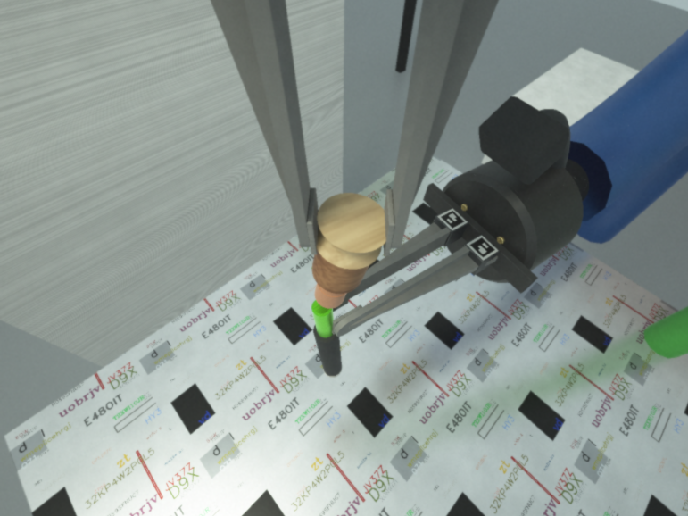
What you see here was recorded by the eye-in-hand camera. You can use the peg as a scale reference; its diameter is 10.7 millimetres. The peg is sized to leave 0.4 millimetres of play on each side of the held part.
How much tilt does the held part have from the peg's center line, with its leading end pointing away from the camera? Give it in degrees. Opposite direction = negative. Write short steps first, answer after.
Leading end at (329, 294)
50 mm back along its center line: (349, 237)
If it were straight, that would be at (322, 235)
The difference has a component of 4.1 px toward the camera
At about 2.21 px/mm, that's 4.1 / 2.21 = 1.9 mm
Its back end leans asin(1.9 / 50) = 2° that way, so its leading end points away from the camera
Final answer: 2
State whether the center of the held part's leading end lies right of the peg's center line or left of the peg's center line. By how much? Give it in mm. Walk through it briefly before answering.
Leading end at (329, 294), peg at (321, 305)
Gap along the axis ≈ 8.2 mm
Pushed straight on, it lands at (330, 301)
Its miss has a component of 9.1 px right
Scale that way ≈ 1.96 px/mm
Offset = 9.1 / 1.96 = 4.6 mm
Final answer: right, 4.6 mm
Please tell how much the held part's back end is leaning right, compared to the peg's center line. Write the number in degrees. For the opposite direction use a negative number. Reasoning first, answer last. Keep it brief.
Leading end at (329, 294)
50 mm back along its center line: (349, 237)
If it were straight, that would be at (322, 235)
The difference has a component of 26.2 px right
At about 2.71 px/mm, that's 26.2 / 2.71 = 9.7 mm
Its back end leans asin(9.7 / 50) = 11° that way, so its leading end points left
Final answer: 11
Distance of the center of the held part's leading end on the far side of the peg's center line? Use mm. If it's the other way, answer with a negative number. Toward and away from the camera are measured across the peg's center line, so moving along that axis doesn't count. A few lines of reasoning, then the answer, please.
Leading end at (329, 294), peg at (321, 305)
Gap along the axis ≈ 8.2 mm
Pushed straight on, it lands at (330, 301)
Its miss has a component of 2.9 px away from the camera
Scale that way ≈ 1.8 px/mm
Offset = 2.9 / 1.8 = 1.6 mm
Final answer: 1.6
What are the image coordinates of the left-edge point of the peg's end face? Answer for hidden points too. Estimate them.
(313, 307)
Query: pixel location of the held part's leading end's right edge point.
(344, 293)
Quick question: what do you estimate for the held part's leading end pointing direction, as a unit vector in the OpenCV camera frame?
[-0.21, 0.53, 0.82]
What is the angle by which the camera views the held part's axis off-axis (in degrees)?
26°
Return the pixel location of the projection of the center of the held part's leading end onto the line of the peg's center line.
(320, 299)
